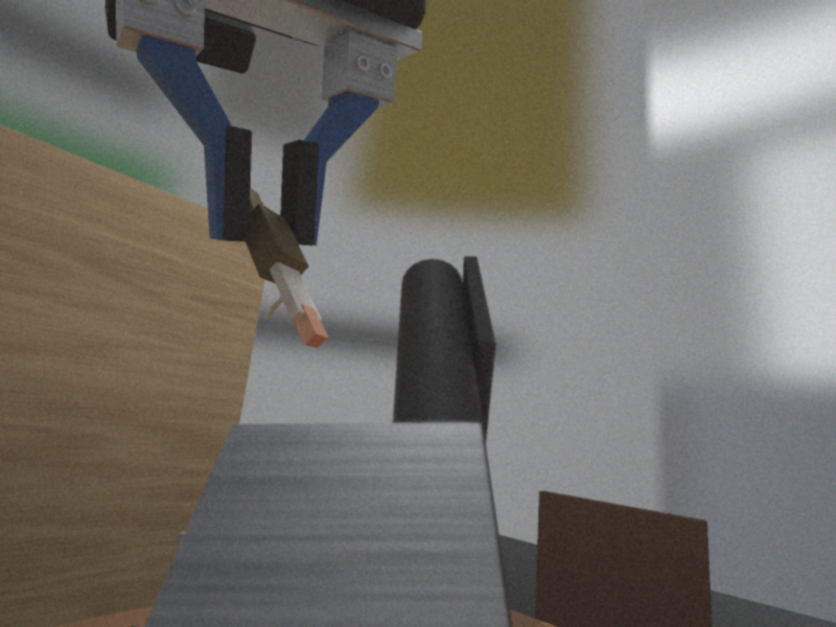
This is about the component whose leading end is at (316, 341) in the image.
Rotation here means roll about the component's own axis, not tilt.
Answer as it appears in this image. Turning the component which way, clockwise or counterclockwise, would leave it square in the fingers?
counterclockwise

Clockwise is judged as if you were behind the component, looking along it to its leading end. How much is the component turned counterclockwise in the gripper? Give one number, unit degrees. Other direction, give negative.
+25

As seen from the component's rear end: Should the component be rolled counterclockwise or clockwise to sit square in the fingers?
clockwise
